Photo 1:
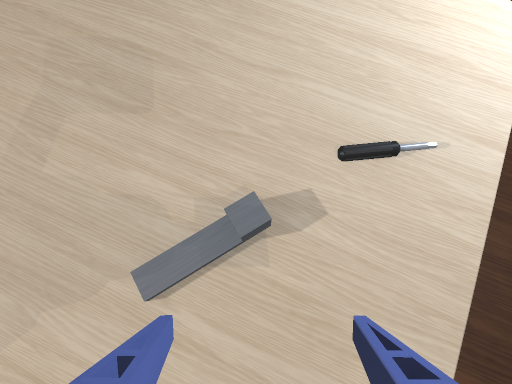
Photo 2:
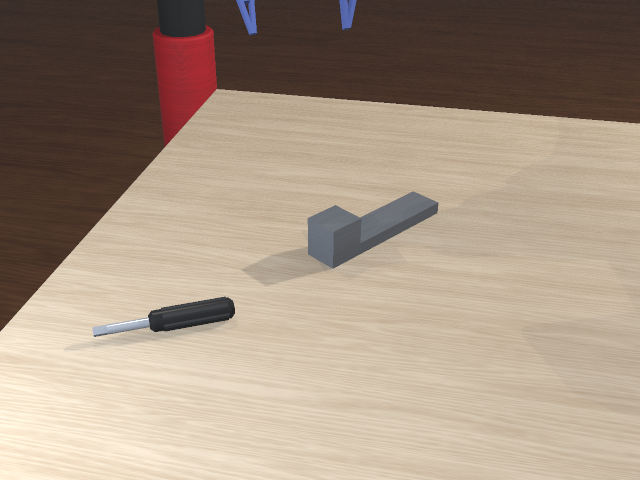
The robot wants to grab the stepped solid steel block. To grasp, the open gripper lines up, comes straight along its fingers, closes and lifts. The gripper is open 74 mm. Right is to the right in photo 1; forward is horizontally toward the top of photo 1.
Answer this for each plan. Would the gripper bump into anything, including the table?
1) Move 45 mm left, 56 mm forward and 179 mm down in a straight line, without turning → Yes.
